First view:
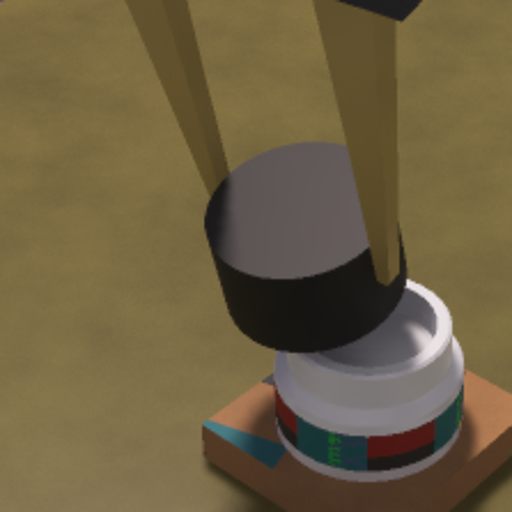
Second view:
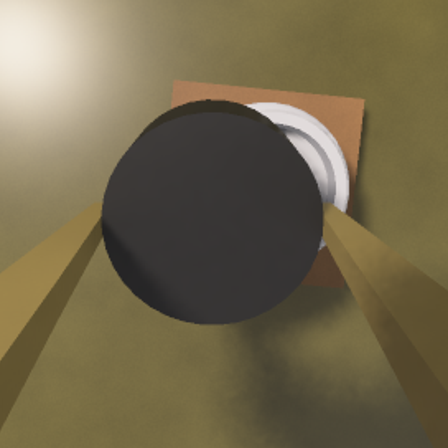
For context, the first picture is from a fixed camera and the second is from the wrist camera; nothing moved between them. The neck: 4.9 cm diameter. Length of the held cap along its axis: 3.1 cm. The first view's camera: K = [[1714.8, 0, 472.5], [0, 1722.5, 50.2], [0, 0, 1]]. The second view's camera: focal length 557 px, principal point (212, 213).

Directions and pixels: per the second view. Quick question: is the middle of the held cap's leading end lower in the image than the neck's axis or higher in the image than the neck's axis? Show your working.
Leading end at (212, 192), neck at (272, 188)
Gap along the axis ≈ 7.1 mm
Pushed straight on, it lands at (212, 191)
Its miss has a component of 3.1 px down in the image
Scale that way ≈ 3.22 px/mm
Offset = 3.1 / 3.22 = 1.0 mm
So: Lower
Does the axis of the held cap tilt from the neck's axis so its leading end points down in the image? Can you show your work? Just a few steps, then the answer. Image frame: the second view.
Leading end at (212, 192)
30 mm back along its center line: (212, 223)
If it were straight, that would be at (214, 196)
The difference has a component of 27.1 px down in the image
At about 4.07 px/mm, that's 27.1 / 4.07 = 6.7 mm
Its rear end leans asin(6.7 / 30) = 13° that way, so its leading end points up in the image
So: No
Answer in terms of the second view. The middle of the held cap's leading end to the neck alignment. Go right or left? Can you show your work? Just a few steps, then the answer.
Leading end at (212, 192), neck at (272, 188)
Gap along the axis ≈ 7.1 mm
Pushed straight on, it lands at (212, 191)
Its miss has a component of 60.0 px left
Scale that way ≈ 3.2 px/mm
Offset = 60.0 / 3.2 = 18.8 mm
So: Right
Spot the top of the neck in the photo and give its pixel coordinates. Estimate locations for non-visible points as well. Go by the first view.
(369, 322)
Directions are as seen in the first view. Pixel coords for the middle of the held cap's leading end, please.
(316, 282)
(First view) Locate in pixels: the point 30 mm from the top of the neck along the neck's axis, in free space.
(370, 239)
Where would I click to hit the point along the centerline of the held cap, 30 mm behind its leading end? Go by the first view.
(299, 210)
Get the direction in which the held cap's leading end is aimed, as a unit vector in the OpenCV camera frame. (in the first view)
[0.10, 0.76, 0.64]
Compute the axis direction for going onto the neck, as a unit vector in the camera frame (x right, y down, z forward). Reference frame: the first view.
[-0.03, 0.87, 0.50]
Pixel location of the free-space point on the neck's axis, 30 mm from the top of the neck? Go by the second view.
(286, 191)
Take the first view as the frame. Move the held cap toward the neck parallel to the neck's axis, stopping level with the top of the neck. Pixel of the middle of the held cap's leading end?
(317, 301)
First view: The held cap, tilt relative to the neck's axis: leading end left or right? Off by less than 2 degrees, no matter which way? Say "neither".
Right
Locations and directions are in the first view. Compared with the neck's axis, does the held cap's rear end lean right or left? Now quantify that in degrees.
Left, 9 degrees
